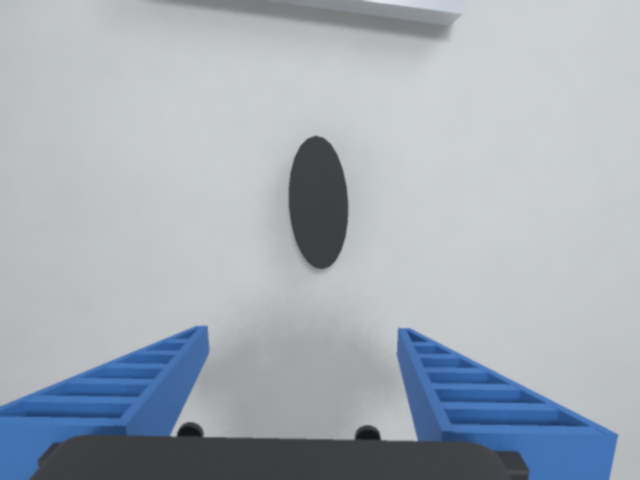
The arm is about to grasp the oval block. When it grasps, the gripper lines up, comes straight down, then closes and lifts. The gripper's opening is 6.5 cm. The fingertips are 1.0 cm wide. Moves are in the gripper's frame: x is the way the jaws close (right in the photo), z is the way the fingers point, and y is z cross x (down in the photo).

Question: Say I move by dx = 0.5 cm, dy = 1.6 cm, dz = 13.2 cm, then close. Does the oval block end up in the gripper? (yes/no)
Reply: no

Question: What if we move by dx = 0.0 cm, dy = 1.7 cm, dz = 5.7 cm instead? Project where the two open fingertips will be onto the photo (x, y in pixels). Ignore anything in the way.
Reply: (244, 316) and (378, 317)

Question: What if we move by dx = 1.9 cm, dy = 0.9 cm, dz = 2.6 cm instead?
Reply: (273, 330) and (432, 332)
